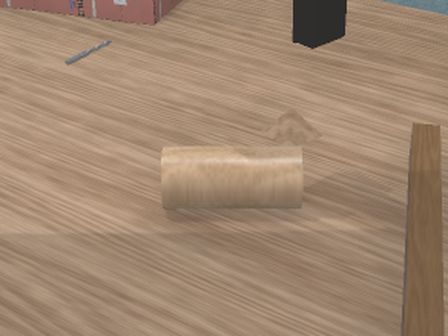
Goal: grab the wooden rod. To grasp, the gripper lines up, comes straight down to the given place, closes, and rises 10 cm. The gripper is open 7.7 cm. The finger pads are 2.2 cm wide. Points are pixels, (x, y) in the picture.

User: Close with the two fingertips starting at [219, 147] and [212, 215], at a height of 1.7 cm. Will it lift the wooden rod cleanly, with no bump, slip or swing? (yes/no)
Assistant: yes
